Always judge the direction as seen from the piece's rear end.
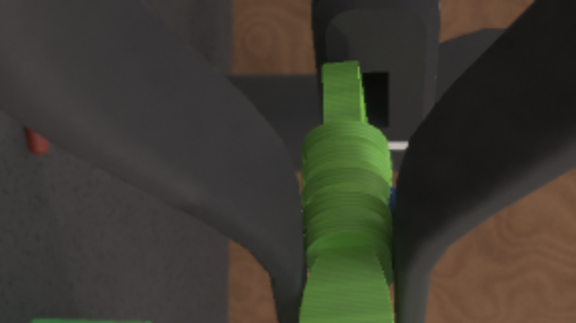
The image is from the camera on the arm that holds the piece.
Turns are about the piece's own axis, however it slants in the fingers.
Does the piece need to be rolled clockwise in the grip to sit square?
Yes
